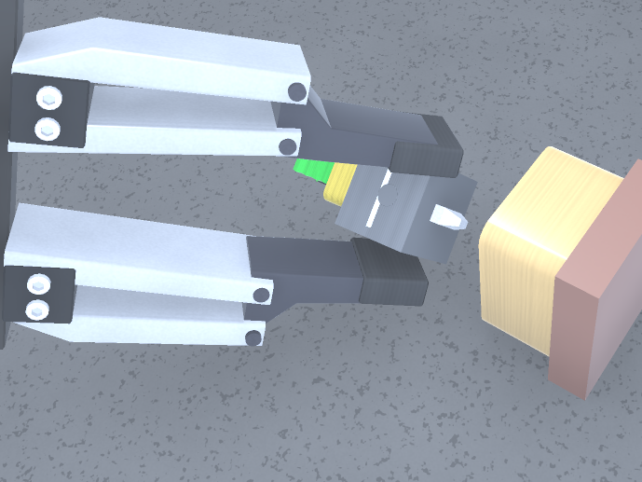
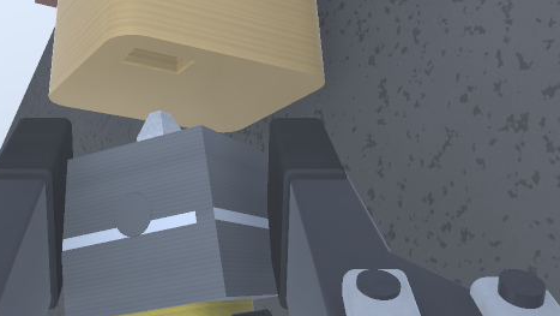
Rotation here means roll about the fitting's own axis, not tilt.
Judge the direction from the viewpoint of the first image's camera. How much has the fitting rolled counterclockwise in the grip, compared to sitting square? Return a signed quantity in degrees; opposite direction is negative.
-26
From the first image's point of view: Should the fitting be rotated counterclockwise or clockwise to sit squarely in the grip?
Counterclockwise
